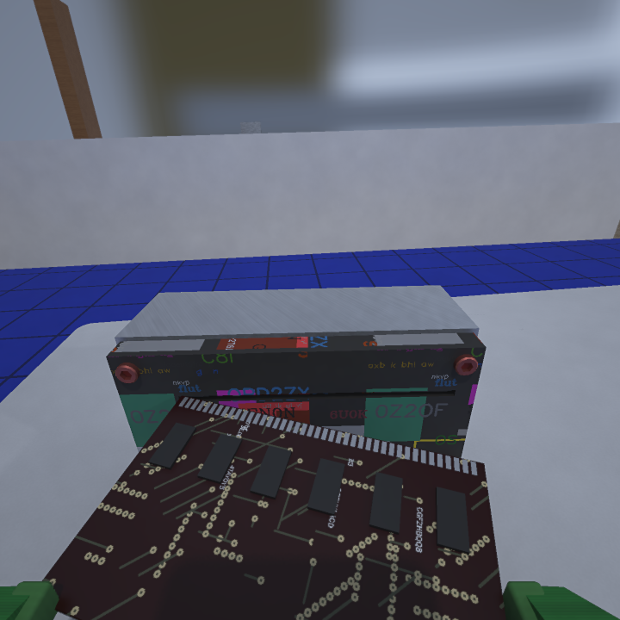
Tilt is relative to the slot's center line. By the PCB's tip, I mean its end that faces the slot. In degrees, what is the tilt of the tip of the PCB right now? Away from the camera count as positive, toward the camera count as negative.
-9°
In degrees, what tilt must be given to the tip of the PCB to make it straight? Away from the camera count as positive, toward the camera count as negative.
+9°
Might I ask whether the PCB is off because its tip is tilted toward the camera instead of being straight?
Yes
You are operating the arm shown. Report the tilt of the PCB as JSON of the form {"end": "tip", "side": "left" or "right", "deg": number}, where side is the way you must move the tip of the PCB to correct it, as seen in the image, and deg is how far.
{"end": "tip", "side": "left", "deg": 16}
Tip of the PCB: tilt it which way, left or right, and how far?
16° to the left
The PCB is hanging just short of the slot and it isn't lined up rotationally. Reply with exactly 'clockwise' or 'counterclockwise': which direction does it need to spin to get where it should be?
counterclockwise
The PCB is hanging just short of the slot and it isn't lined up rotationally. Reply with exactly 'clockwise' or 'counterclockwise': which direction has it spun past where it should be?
clockwise
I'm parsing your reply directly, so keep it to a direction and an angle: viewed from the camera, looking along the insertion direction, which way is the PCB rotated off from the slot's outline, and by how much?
clockwise 2°
